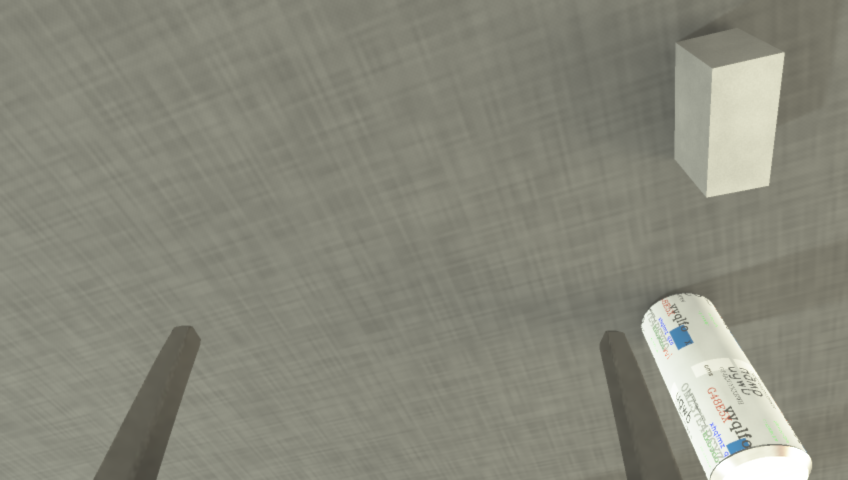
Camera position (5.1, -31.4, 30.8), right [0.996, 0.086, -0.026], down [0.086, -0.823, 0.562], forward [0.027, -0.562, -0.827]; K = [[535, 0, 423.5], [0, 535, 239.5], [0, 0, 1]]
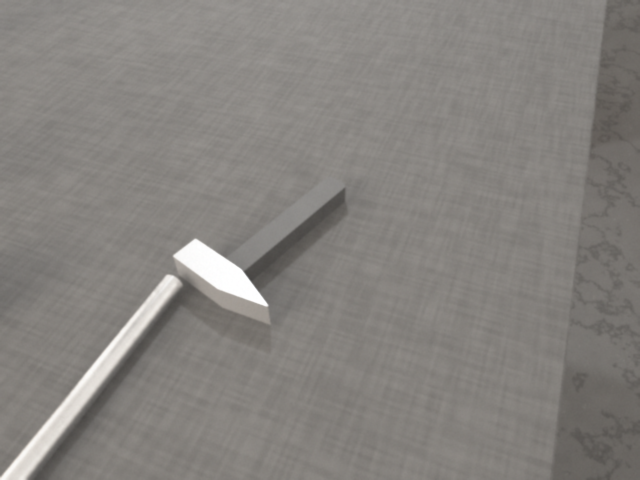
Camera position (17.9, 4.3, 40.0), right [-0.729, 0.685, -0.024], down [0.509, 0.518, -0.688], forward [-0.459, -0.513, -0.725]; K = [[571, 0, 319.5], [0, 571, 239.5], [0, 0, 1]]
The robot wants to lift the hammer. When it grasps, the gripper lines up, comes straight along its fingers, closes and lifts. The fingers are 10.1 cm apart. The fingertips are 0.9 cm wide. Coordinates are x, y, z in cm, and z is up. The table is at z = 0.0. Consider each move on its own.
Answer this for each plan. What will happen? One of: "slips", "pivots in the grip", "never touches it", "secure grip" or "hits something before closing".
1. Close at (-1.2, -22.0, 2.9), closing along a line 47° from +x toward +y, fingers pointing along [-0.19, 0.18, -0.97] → never touches it
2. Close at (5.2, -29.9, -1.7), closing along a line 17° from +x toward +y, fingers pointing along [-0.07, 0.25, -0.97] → hits something before closing
